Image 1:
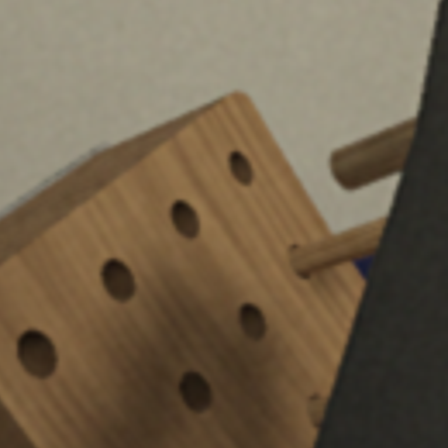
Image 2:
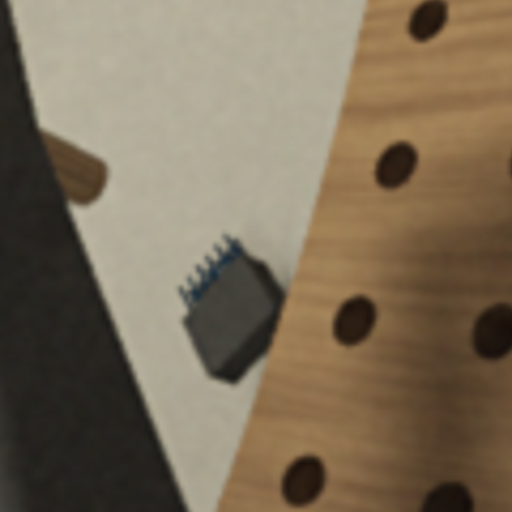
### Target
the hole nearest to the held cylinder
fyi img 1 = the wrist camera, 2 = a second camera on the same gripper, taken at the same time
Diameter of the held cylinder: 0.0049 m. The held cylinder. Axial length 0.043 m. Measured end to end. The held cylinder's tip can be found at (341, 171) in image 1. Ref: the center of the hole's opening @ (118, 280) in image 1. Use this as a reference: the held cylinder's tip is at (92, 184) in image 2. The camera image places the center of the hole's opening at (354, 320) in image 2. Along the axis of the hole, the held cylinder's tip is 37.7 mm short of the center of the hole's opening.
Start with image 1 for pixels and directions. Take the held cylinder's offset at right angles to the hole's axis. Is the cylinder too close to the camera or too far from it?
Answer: Too far
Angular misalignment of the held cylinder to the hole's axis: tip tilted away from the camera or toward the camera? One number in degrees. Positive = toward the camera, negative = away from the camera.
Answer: 0
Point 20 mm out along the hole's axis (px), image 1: (228, 244)
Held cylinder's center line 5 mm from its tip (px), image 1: (378, 156)
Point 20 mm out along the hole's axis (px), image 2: (235, 268)
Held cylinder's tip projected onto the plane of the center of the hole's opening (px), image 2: (339, 299)
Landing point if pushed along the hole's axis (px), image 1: (115, 253)
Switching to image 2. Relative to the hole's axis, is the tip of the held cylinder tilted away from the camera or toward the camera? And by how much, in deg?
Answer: Can't tell exactly from this view: probably between 5° toward and 24° away. I'd look again from closer, or from another side.
